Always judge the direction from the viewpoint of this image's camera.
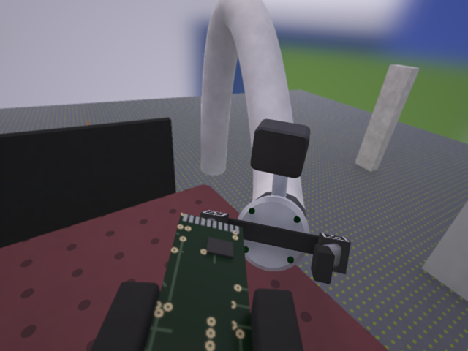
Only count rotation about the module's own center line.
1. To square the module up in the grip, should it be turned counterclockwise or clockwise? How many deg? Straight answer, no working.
counterclockwise, 14°

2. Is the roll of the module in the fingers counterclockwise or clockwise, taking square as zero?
clockwise
